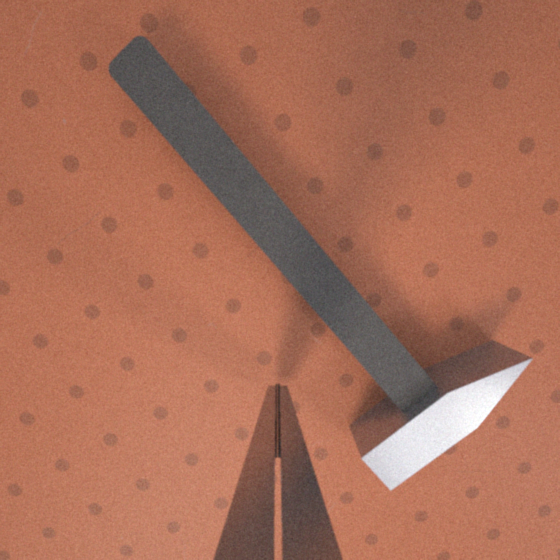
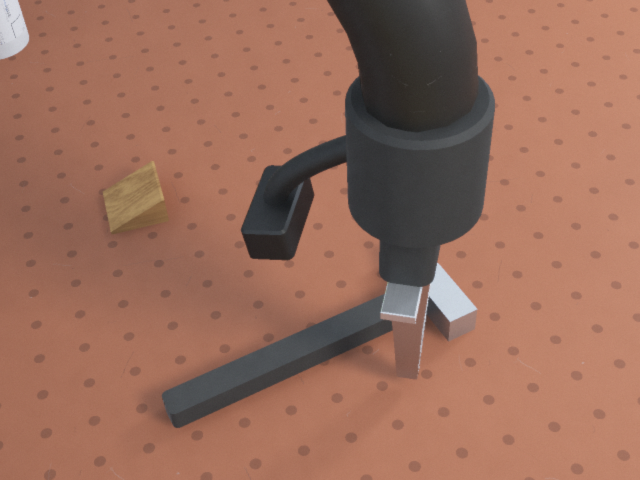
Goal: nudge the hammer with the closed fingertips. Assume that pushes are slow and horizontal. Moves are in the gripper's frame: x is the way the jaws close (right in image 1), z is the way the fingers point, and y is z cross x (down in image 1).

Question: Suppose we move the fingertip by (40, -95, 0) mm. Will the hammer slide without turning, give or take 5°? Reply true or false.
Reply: false

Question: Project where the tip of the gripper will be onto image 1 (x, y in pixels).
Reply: (368, 195)

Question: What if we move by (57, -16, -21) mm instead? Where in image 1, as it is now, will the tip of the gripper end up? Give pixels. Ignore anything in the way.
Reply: (418, 388)

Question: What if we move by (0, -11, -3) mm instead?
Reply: (277, 377)
